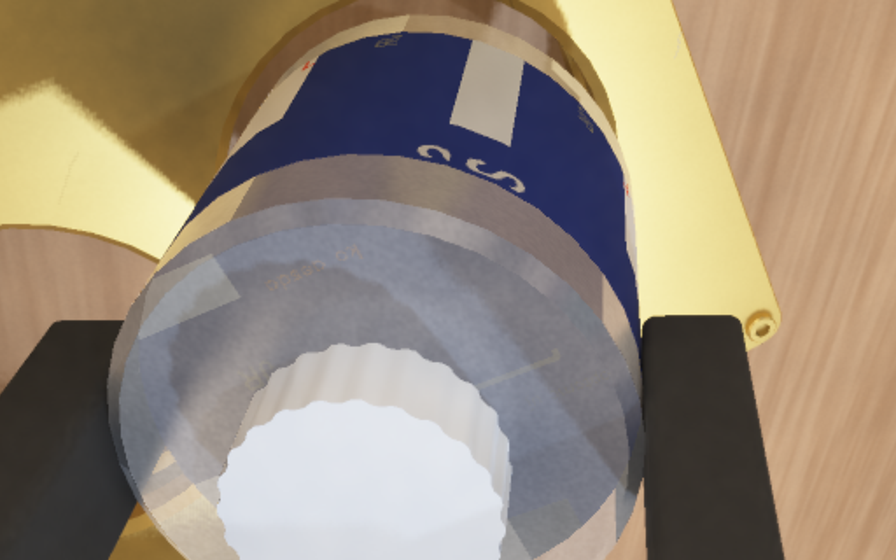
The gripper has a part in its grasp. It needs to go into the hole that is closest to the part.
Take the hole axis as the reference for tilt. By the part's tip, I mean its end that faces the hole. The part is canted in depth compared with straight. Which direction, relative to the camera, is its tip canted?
Away from the camera

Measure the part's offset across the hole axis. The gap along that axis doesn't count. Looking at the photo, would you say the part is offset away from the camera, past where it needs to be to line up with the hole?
No

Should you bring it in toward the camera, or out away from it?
Out away from it

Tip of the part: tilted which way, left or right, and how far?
16° to the right

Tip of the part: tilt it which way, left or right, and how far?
16° to the left

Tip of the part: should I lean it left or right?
Left.
